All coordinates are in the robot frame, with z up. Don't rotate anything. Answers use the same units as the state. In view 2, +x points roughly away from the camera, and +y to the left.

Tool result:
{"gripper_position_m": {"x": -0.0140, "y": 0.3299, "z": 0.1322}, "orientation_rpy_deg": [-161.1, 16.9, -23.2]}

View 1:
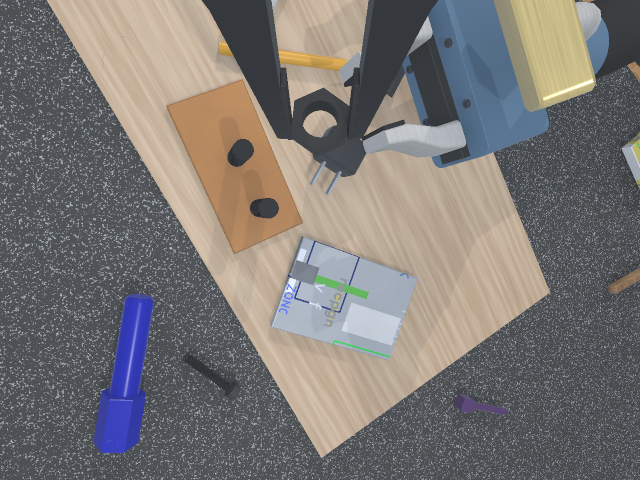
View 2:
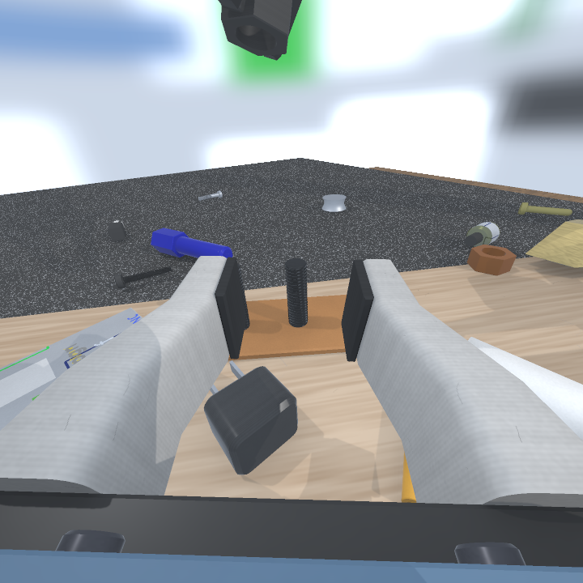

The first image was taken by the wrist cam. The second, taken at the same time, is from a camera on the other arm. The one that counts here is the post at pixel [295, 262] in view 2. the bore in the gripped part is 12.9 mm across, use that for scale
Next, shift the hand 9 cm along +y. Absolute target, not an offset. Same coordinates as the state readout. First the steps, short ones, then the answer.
Now at {"x": -0.0140, "y": 0.3299, "z": 0.1322}
Move by {"x": 0.0000, "y": 0.0900, "z": 0.0000}
x: -0.0140 + 0.0000 = -0.0140
y: 0.3299 + 0.0900 = 0.4199
z: 0.1322 + 0.0000 = 0.1322
Final answer: {"x": -0.0140, "y": 0.4199, "z": 0.1322}

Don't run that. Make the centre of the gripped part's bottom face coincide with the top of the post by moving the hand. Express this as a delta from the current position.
{"x": 0.0160, "y": -0.0097, "z": -0.0854}
